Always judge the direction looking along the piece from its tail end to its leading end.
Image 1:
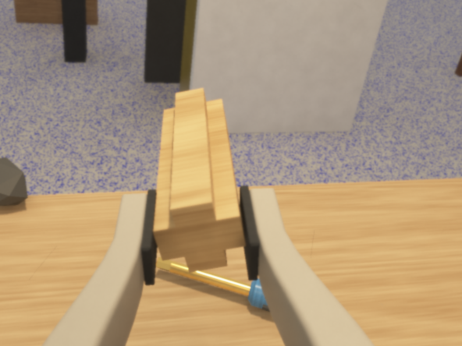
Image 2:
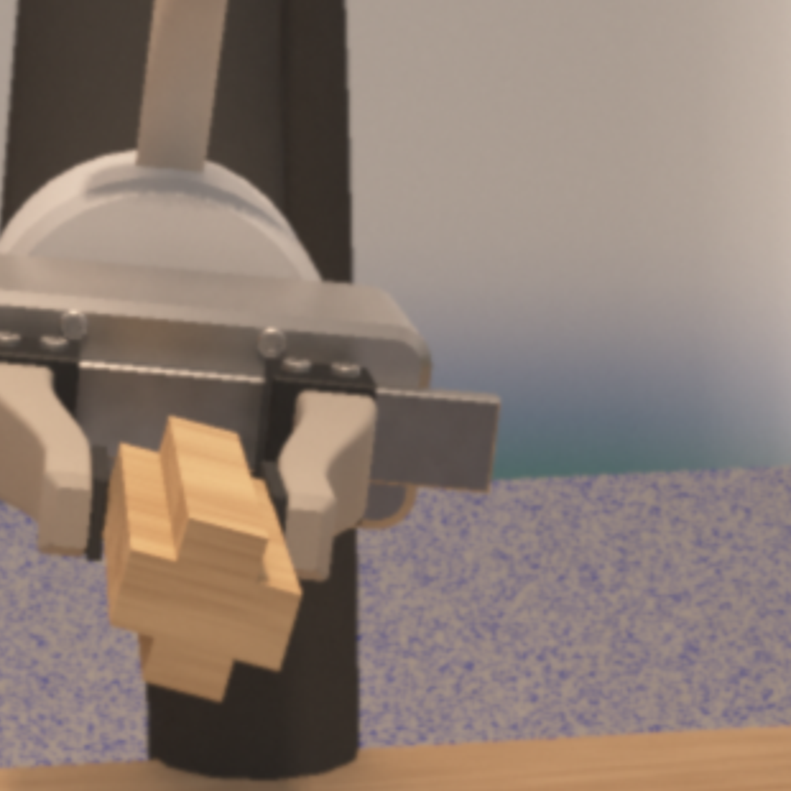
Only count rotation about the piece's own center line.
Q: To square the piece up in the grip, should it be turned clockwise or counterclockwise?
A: Clockwise
